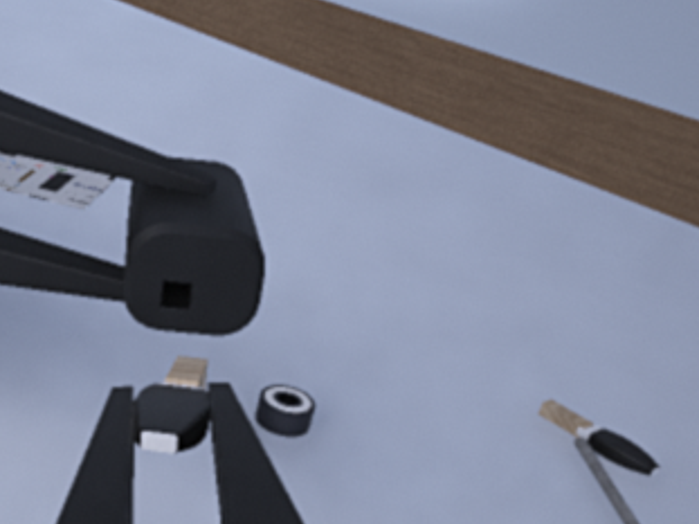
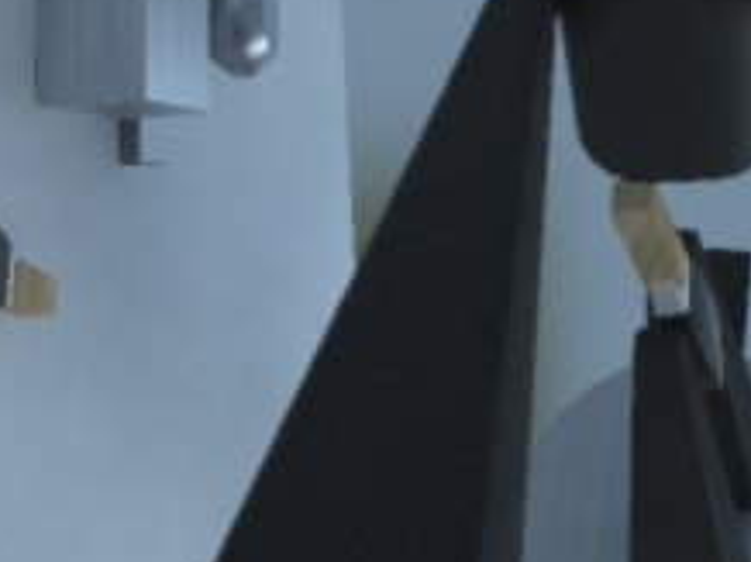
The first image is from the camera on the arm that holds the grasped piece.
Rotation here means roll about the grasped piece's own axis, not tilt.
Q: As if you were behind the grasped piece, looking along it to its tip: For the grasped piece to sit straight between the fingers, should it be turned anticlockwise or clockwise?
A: anticlockwise
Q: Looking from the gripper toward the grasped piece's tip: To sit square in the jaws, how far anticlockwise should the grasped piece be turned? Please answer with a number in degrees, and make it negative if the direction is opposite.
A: 8
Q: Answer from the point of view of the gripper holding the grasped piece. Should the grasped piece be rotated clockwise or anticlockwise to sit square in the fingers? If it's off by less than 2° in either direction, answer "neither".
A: anticlockwise
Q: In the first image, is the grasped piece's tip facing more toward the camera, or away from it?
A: away
